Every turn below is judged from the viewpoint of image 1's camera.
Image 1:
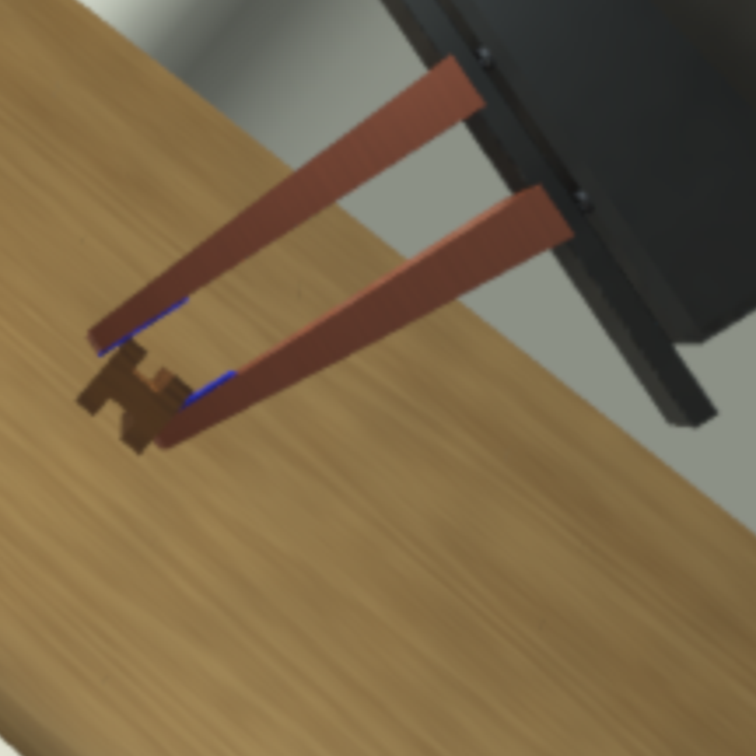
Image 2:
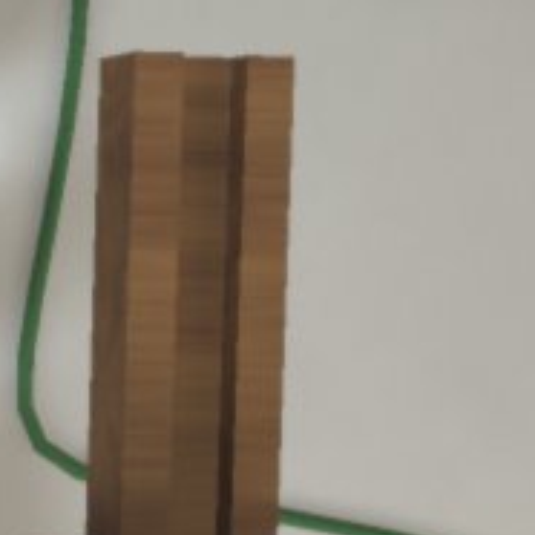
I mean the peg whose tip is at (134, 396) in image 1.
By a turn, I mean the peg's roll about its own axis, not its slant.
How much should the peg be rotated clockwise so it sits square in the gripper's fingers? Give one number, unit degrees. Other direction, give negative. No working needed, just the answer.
16.8
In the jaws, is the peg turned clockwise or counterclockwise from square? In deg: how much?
Counterclockwise, 16.8°
